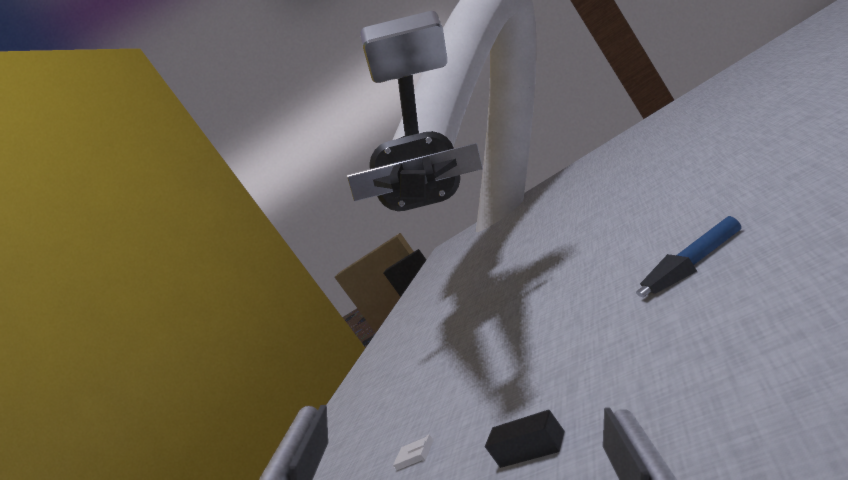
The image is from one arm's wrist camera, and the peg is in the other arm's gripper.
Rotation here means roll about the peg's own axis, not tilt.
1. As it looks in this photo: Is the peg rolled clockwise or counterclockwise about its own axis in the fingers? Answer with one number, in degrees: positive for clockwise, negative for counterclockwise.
15
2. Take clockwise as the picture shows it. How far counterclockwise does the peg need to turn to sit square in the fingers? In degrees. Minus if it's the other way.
15
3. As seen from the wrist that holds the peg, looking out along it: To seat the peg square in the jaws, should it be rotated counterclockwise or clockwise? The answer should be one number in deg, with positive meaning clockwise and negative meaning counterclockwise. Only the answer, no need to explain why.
15
